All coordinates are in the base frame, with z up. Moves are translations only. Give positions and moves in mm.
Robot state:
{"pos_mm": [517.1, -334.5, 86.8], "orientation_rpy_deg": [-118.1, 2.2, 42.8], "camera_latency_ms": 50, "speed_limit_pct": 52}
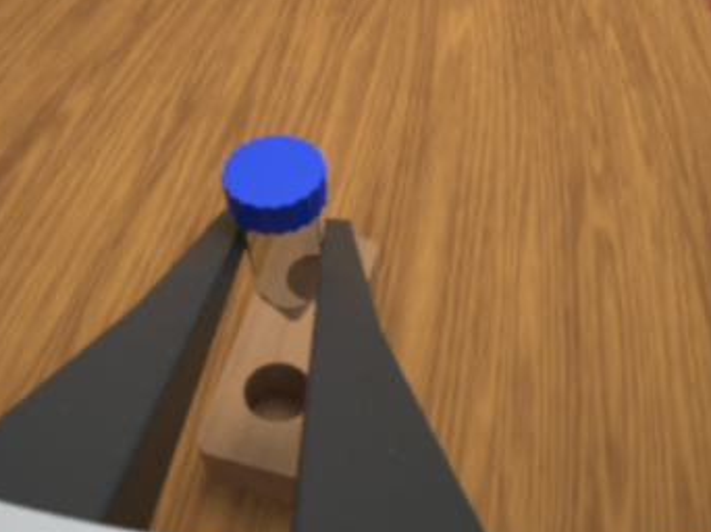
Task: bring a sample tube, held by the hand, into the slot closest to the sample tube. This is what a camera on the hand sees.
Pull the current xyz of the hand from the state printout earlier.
[517.1, -334.5, 86.8]
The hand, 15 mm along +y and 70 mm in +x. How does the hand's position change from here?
[70.0, 15.0, 0.0]
